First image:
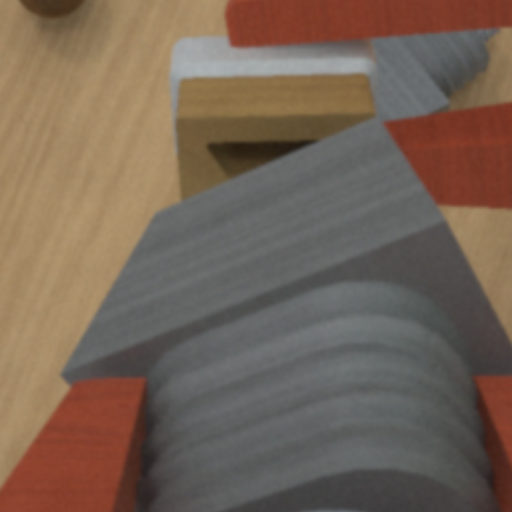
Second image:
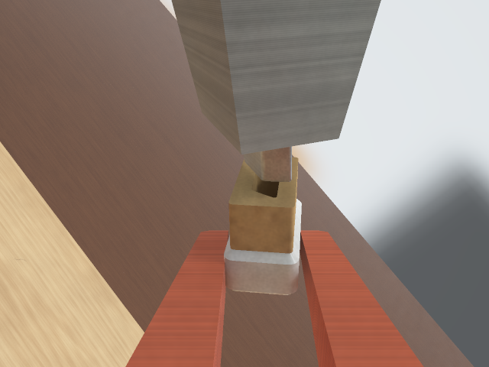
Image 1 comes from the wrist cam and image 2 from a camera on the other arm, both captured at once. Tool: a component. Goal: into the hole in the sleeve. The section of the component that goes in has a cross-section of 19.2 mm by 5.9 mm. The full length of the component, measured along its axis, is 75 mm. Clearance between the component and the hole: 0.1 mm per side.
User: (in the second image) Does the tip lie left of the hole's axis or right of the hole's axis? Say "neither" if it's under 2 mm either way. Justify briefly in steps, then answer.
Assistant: Tip at (264, 168), hole at (267, 178)
Gap along the axis ≈ 3.8 mm
Pushed straight in, it lands at (264, 183)
Its miss has a component of 2.9 px left
Scale that way ≈ 4.18 px/mm
Offset = 2.9 / 4.18 = 0.7 mm
=> neither
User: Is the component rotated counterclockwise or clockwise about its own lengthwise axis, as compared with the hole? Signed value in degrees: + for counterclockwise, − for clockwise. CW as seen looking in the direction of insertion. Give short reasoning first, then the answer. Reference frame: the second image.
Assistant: Across its tip, its midline runs from (252, 170) to (275, 166)
Matched to the hole, that would run from (252, 168) to (276, 168)
So it's rolled about 27° counterclockwise
=> 27
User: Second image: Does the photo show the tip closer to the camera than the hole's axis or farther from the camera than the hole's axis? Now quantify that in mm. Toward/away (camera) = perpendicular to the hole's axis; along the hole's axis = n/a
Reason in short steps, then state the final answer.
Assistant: The second image: tip at (264, 168), hole at (267, 178)
The first image: tip at (297, 176), hole at (276, 159)
Let g be the gap along the axis, d the offset away from the second image's camera, and s the offset to the right in the second image
s ≈ -0.7 mm
In the second image it looks 2.2 mm out along the axis: 0.9 g + 0.43 d = 2.2
In the first image it looks 2.8 mm across the axis (right is positive): -1.0 d - 0.06 s = 2.8
Solving: g = 3.8 mm, d = -2.8 mm
=> 2.8 mm closer
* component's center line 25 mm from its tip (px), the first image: (302, 294)
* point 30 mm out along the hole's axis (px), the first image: (283, 292)
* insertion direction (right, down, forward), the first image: [-0.02, -0.57, 0.82]
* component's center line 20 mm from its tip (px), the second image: (261, 82)
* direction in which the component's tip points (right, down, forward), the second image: [0.04, 0.91, 0.41]
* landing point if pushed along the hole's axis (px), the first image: (296, 162)
